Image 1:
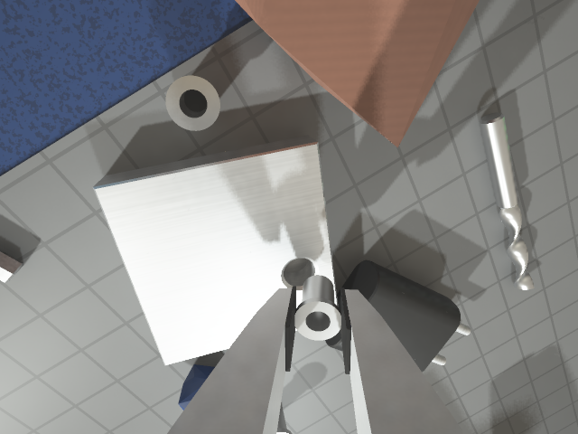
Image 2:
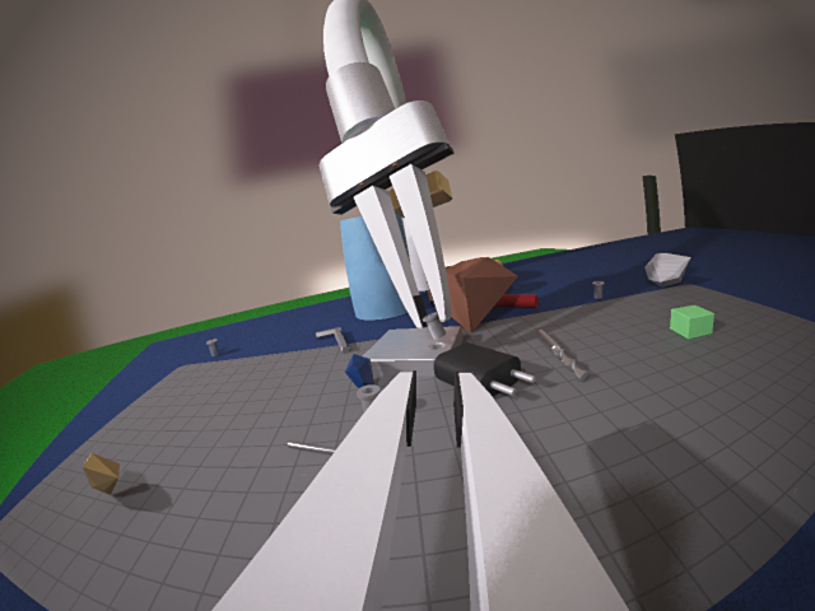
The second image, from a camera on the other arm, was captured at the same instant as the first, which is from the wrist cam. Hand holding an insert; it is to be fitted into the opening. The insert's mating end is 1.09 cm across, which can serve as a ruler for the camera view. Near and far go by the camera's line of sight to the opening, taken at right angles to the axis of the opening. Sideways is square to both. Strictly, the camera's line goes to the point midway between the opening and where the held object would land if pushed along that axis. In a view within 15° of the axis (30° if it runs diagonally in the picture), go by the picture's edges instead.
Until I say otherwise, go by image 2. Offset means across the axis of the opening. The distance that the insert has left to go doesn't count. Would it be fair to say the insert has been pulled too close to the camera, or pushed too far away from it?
pulled
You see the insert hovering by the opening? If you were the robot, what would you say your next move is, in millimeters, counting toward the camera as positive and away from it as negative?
-3.0 mm
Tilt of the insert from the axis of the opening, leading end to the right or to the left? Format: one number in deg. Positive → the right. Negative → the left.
15
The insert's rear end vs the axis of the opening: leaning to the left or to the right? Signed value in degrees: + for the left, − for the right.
15
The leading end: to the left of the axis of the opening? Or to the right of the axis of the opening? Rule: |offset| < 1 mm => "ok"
right
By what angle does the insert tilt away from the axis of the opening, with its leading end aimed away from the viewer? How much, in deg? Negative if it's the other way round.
-6
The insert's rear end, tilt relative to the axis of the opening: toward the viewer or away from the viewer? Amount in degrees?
6° away
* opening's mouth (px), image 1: (300, 273)
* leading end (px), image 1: (318, 288)
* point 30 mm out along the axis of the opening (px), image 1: (323, 326)
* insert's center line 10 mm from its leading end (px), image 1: (318, 305)
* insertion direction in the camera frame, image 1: [-0.20, -0.37, 0.91]
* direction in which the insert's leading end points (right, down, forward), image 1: [0.08, -0.38, 0.92]
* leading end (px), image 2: (439, 336)
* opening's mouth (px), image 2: (436, 345)
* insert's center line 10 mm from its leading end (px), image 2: (434, 324)
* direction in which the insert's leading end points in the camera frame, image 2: [0.39, 0.92, 0.10]
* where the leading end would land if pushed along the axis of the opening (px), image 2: (441, 346)
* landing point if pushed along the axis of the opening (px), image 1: (311, 275)
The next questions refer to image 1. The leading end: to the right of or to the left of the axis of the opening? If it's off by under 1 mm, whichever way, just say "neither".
right
